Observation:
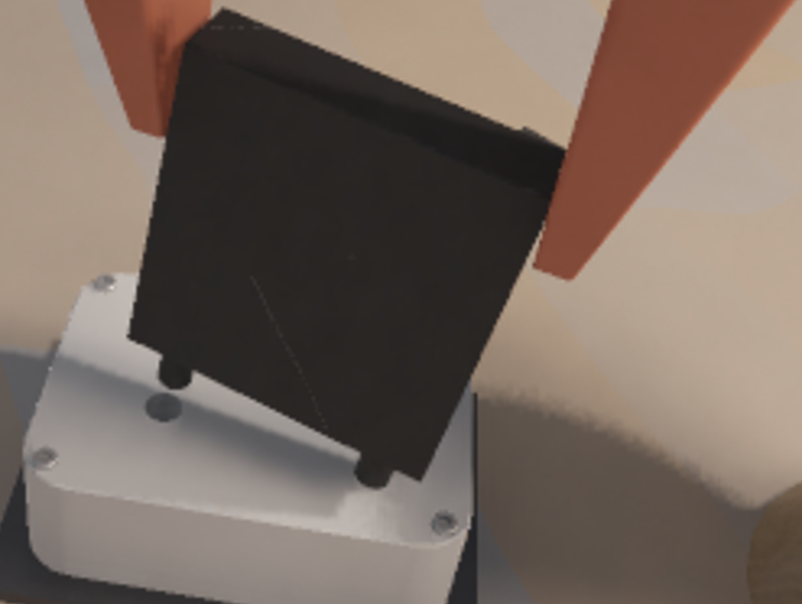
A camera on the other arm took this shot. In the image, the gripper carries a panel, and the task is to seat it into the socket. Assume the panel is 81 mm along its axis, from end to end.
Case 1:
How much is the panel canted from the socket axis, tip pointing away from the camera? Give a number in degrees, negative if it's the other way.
0
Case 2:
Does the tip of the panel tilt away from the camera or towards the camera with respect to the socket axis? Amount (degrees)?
0°
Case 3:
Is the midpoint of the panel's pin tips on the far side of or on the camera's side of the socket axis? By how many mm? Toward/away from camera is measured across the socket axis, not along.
camera's side, 3.5 mm
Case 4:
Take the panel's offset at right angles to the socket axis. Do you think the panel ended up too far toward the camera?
Yes
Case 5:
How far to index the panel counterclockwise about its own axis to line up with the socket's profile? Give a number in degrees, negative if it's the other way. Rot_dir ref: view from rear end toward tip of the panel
16
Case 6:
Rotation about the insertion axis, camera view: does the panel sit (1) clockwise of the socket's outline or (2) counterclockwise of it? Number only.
1
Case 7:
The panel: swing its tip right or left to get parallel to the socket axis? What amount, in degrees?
right, 7°
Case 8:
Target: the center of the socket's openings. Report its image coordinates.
[270, 424]
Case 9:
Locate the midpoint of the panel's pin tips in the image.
[270, 426]
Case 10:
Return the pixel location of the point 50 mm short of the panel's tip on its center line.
[331, 241]
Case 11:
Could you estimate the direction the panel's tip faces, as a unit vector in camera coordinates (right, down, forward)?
[-0.19, 0.74, 0.64]
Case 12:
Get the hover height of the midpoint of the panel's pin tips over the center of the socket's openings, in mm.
3.3 mm
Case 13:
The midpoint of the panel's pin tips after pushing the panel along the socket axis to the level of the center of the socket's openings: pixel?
[269, 437]
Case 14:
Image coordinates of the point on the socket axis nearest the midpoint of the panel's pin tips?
[271, 413]
